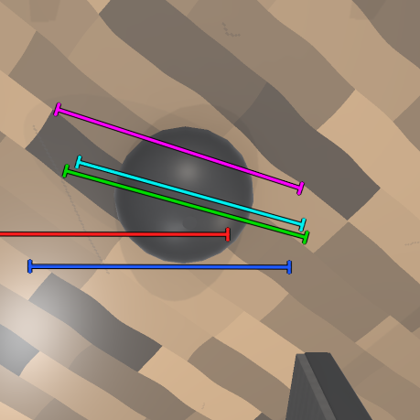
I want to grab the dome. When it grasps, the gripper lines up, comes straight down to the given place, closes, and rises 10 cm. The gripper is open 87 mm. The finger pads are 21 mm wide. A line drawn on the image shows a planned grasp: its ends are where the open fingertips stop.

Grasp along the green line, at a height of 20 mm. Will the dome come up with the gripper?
No
